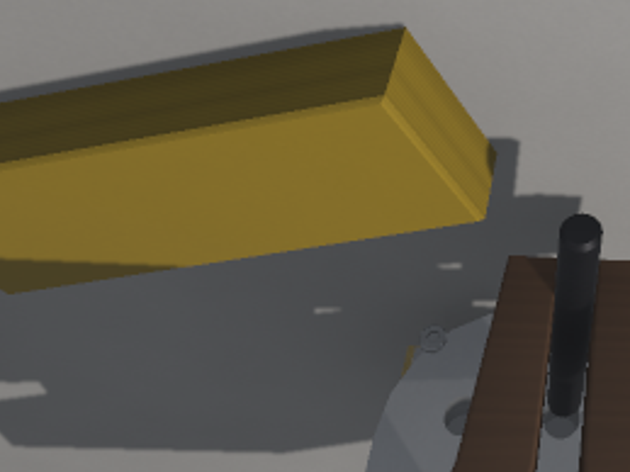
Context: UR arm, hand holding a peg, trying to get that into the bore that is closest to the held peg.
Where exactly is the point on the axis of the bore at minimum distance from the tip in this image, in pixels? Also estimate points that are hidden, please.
(564, 400)
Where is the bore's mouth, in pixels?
(561, 418)
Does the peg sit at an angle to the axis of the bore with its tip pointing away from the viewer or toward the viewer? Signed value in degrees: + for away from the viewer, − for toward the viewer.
-4
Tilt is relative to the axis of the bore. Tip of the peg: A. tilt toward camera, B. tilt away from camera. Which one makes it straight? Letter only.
B
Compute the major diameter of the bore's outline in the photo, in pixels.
41 px
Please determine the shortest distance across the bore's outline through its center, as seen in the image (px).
36 px
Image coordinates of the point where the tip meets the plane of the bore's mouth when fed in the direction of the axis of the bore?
(561, 418)
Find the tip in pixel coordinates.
(564, 400)
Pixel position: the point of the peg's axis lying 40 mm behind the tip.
(579, 250)
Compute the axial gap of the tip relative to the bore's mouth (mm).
7.1 mm
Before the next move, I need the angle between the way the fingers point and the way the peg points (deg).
90°
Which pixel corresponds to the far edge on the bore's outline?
(564, 399)
